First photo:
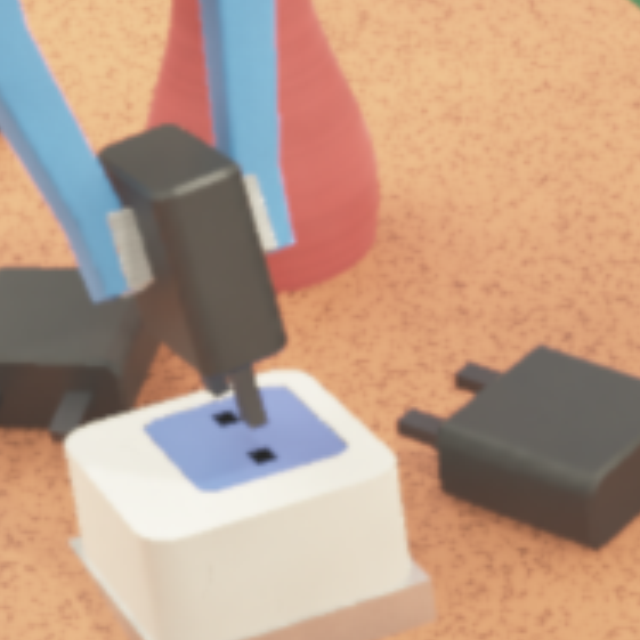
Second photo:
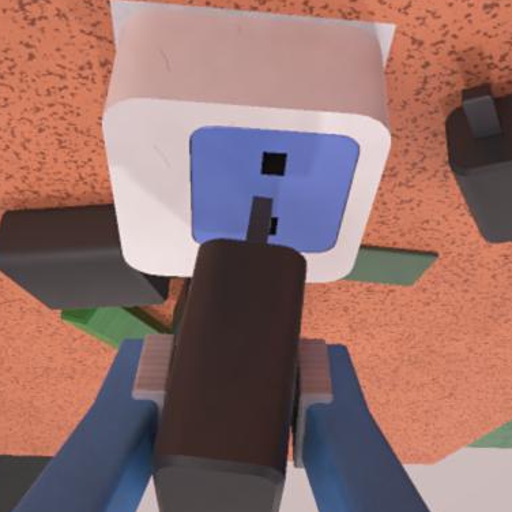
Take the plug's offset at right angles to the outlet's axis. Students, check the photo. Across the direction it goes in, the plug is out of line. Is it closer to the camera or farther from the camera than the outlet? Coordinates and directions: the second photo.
Farther
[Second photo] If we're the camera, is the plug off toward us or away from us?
away from us
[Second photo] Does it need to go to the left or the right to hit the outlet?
right
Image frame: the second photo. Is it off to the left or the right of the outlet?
left
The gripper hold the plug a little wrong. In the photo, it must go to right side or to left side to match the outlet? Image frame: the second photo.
Right side
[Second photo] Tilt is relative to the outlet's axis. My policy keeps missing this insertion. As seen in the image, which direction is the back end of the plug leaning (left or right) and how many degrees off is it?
Left, 5.6 degrees
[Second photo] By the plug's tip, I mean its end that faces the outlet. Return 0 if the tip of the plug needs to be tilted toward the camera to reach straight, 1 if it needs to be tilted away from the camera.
0
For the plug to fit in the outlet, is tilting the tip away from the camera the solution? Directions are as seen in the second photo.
No
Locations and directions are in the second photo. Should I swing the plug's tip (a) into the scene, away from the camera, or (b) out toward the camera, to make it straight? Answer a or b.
b
